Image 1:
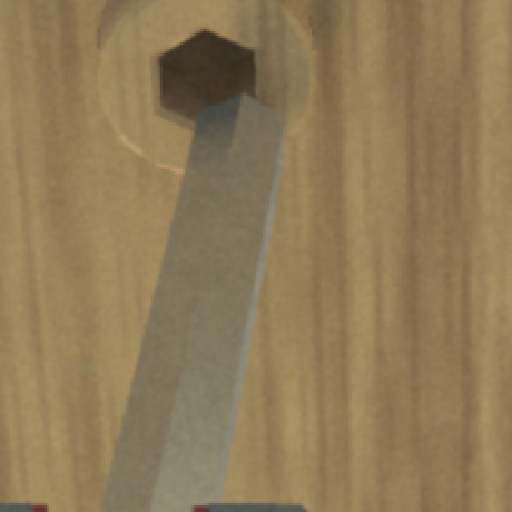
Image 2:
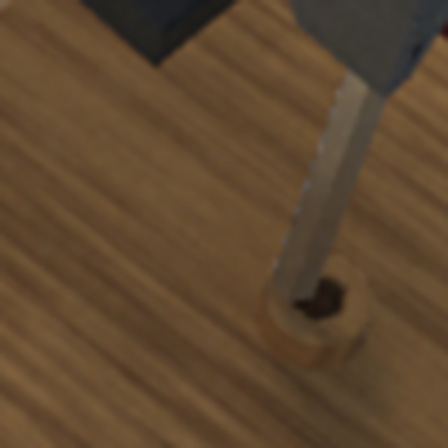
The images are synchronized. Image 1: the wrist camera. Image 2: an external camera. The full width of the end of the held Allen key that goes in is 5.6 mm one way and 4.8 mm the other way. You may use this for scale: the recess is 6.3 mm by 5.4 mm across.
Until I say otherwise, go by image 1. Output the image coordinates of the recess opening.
[207, 82]
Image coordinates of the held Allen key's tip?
[242, 134]
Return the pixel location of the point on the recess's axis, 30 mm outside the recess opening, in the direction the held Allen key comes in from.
[225, 371]
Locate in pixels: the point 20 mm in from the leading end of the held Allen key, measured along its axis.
[200, 327]
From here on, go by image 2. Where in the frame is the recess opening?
[319, 295]
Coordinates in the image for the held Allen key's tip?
[292, 283]
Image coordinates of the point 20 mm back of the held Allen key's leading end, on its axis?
[335, 168]
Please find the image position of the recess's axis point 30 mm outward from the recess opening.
[364, 144]
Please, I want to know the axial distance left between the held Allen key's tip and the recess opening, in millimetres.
1.5 mm
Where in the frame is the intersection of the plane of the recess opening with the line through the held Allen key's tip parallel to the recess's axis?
[290, 291]
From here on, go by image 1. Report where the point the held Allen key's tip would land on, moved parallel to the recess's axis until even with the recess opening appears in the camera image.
[241, 121]
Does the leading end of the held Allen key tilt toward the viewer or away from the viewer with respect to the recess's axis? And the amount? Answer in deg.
Toward, 1 degree
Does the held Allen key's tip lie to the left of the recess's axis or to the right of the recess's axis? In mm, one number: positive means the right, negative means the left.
+1.7
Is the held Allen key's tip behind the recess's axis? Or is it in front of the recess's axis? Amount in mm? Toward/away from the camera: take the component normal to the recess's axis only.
Behind, 2.6 mm
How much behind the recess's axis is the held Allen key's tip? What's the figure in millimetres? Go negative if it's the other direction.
+2.6
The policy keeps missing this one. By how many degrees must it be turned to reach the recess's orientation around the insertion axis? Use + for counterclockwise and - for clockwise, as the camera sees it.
4°
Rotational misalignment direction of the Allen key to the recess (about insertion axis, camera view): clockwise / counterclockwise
clockwise
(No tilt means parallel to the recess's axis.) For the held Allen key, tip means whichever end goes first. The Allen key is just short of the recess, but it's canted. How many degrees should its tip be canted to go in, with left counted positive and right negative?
+8°
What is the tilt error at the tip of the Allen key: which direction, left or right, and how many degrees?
Right, 8°
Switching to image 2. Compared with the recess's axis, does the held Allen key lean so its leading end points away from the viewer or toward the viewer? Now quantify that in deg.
Toward, 8 degrees
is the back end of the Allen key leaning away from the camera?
yes
